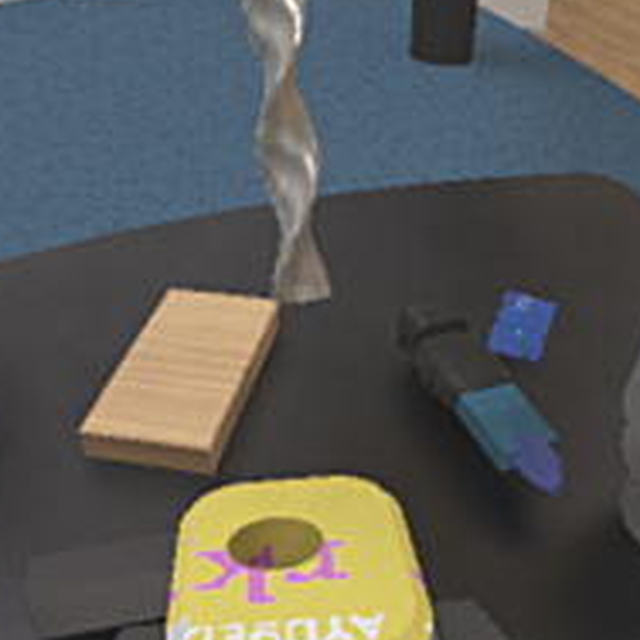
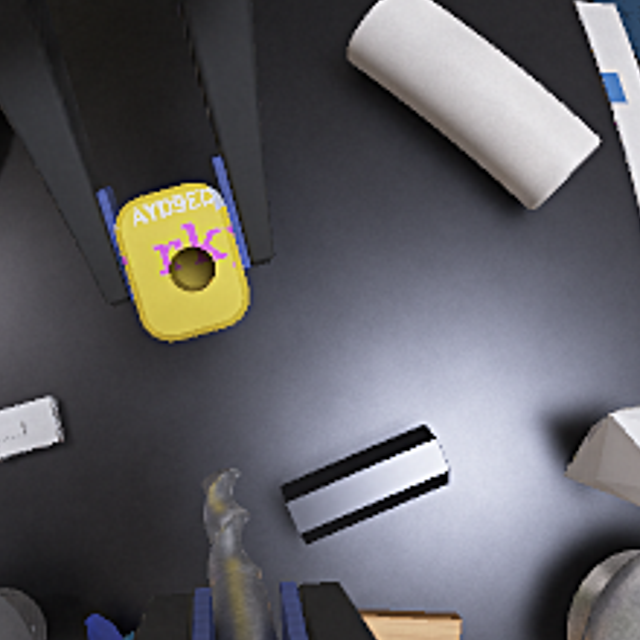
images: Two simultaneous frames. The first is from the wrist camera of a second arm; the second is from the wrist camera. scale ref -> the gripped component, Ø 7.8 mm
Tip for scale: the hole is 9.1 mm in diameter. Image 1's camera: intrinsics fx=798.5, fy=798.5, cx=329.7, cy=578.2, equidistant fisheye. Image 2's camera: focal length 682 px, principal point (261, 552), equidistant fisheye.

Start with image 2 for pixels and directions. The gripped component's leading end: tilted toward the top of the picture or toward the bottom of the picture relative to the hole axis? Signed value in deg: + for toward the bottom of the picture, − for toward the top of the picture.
-3
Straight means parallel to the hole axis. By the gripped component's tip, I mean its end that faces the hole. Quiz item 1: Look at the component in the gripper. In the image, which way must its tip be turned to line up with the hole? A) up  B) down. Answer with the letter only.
B
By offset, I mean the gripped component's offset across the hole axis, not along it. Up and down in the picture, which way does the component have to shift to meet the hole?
Up
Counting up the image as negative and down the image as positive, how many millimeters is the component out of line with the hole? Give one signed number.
+39.4 mm
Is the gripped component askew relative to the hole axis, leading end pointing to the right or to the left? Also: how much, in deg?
left, 3°
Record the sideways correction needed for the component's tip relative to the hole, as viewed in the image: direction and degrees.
Right, 3°
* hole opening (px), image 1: (275, 542)
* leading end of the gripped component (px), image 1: (301, 298)
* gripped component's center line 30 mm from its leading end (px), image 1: (279, 68)
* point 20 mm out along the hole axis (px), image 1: (256, 334)
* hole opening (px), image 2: (192, 269)
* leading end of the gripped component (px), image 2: (220, 478)
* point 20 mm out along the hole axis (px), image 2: (187, 272)
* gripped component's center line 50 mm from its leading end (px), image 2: (243, 624)
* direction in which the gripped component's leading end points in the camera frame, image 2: [-0.11, -0.47, 0.88]
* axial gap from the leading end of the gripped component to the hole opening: 11.9 mm
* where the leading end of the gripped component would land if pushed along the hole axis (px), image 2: (220, 459)
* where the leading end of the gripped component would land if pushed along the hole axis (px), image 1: (306, 382)
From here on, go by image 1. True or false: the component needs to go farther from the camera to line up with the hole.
False
